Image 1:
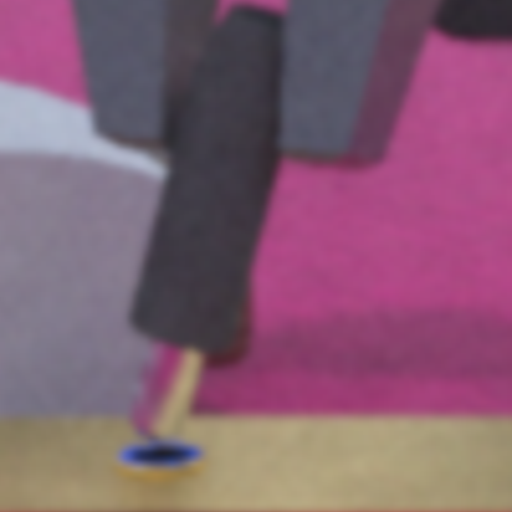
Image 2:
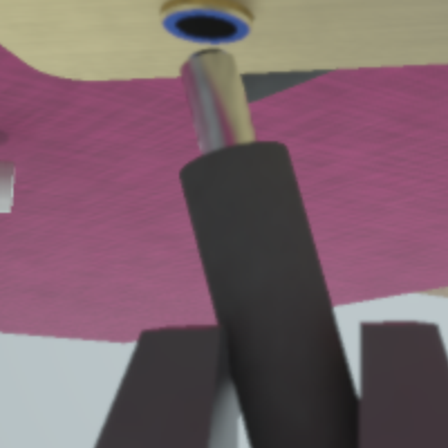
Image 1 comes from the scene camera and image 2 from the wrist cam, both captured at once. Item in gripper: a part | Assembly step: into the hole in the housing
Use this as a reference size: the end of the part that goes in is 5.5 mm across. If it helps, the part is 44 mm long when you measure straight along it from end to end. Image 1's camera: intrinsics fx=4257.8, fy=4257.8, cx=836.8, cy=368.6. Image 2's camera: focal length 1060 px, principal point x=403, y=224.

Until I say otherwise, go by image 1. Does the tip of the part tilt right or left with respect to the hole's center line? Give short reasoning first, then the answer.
Tip at x=153, y=433
30 mm back along its center line: x=228, y=150
If it were straight, that would be at x=140, y=134
The difference has a component of 87.2 px right
At about 10.5 px/mm, that's 87.2 / 10.5 = 8.3 mm
Its back end leans asin(8.3 / 30) = 16° that way, so its tip points left
Final answer: left

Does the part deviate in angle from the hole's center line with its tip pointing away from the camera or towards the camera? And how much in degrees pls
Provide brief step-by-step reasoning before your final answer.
If it were straight, the part would be seen about 74° from end-on
It's seen about 69° from end-on
Its back end leans 74 - 69 = 5° towards the camera, so its tip points away from the camera
Final answer: away, 5°

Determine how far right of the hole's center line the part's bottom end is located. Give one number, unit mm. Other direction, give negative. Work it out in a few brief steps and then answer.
Tip at x=153, y=433, hole at x=160, y=454
Gap along the axis ≈ 2.6 mm
Pushed straight in, it lands at x=154, y=458
Its miss has a component of 6.3 px left
Scale that way ≈ 10.28 px/mm
Offset = 6.3 / 10.28 = 0.6 mm
Final answer: -0.6

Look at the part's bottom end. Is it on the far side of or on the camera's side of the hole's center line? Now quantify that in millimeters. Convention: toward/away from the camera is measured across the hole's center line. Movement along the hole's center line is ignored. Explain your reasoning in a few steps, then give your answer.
Image 1: tip at x=153, y=433, hole at x=160, y=454
Image 2: tip at x=205, y=57, hole at x=206, y=27
Let g be the gap along the axis, d the offset away from image 1's camera, and s the offset to the right in image 1
s ≈ -0.6 mm
In image 1 it looks 2.1 mm out along the axis: 0.96 g + 0.28 d = 2.1
In image 2 it looks 2.9 mm out along the axis: 0.92 g - 0.33 d - 0.19 s = 2.9
Solving: g = 2.6 mm, d = -1.3 mm
Final answer: camera's side, 1.3 mm
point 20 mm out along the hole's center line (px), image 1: x=152, y=257
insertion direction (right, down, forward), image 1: [0.00, 0.97, 0.26]
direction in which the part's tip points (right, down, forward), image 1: [-0.29, 0.91, 0.30]
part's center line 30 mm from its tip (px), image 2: x=286, y=357
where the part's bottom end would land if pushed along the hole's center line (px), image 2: x=206, y=32
